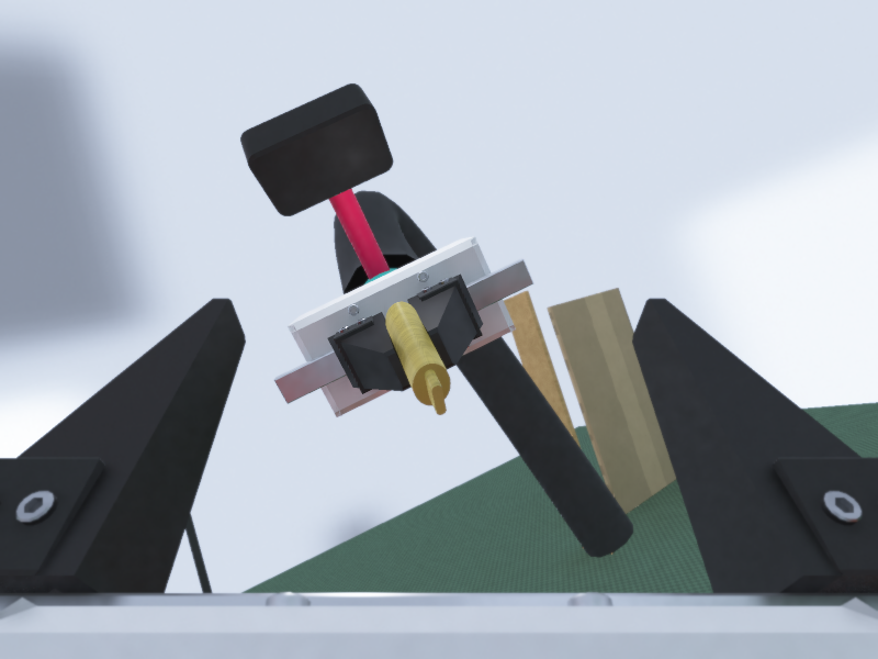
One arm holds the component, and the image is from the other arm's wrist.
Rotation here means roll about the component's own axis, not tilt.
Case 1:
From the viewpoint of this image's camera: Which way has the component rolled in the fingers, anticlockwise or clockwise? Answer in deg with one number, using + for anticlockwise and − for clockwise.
-11
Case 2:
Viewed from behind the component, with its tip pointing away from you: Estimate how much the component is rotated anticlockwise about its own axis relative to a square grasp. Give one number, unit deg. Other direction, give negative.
11
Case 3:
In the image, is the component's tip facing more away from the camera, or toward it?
Toward
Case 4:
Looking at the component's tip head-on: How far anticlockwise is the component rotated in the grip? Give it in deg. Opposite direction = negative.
-11
